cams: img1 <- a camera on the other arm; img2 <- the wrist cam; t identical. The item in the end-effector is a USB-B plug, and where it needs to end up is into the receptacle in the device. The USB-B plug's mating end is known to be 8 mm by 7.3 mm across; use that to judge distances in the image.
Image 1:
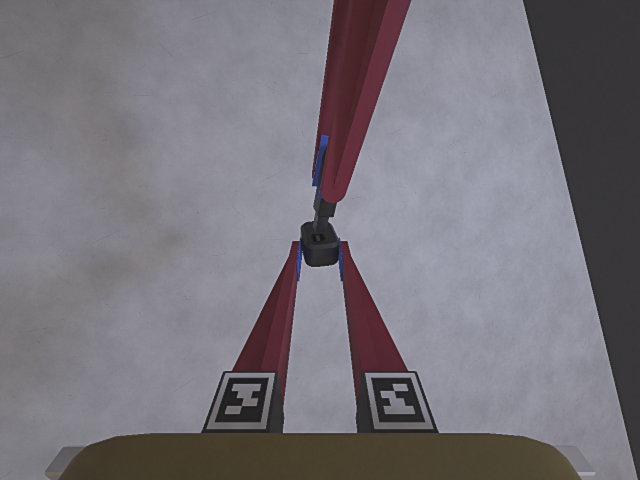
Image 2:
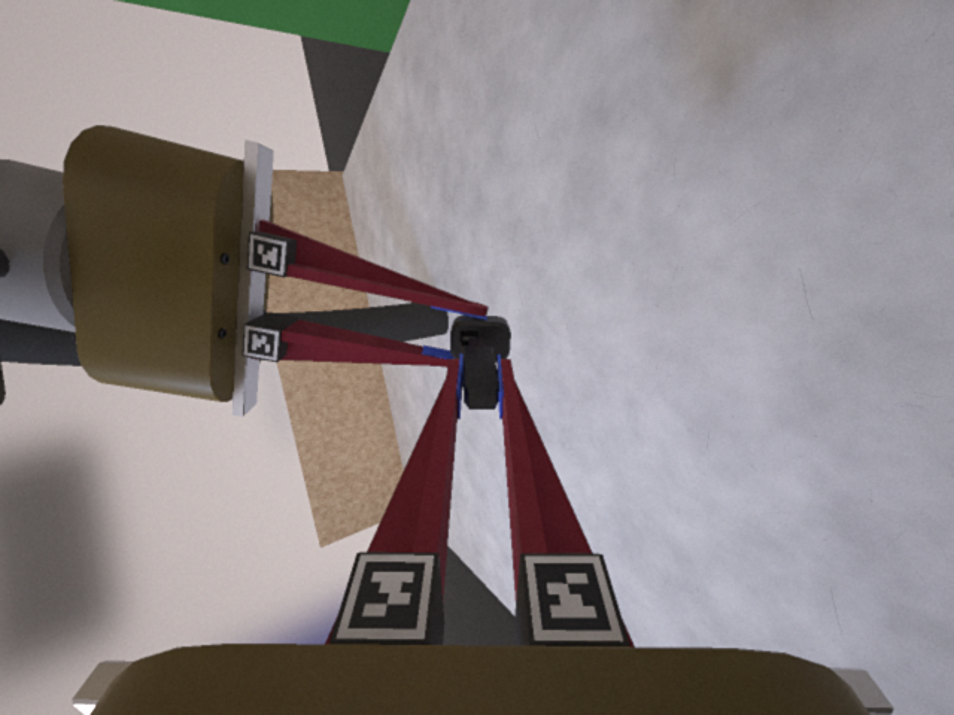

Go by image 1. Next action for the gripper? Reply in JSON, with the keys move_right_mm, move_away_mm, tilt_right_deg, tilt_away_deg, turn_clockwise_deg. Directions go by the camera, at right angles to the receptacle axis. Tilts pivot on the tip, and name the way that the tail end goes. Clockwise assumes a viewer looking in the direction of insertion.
{"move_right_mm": -0.8, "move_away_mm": -4.1, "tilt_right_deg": -9, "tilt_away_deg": -5, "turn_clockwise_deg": 1}

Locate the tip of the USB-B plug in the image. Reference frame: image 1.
(319, 229)

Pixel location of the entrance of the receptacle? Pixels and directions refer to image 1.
(318, 237)

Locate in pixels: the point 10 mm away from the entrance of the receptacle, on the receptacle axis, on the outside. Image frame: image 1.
(318, 223)

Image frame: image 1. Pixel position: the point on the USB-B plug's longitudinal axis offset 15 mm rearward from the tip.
(323, 207)

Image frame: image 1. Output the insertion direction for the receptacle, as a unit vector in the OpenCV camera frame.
[-0.02, 0.82, 0.57]

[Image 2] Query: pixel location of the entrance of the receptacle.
(469, 338)

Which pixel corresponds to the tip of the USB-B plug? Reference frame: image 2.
(476, 343)

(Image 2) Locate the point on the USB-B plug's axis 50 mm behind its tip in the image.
(482, 401)

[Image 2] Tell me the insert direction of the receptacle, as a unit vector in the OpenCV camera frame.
[0.00, -0.32, 0.95]

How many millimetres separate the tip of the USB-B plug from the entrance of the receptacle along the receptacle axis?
3 mm

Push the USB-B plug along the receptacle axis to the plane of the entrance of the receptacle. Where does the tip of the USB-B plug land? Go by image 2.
(476, 342)

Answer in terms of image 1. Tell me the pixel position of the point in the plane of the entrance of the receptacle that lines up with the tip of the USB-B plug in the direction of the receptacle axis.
(319, 233)

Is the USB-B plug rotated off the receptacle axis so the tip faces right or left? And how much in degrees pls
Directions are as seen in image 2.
left, 3.4°

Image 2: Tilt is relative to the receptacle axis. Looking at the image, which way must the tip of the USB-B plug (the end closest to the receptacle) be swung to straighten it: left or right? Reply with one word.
right

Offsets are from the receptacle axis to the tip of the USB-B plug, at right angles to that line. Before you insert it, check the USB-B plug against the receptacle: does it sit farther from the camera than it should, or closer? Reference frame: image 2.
Farther

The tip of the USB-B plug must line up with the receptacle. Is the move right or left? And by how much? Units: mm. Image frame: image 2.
left, 4 mm

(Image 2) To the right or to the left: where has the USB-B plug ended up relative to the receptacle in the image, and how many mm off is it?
To the right, 4 mm
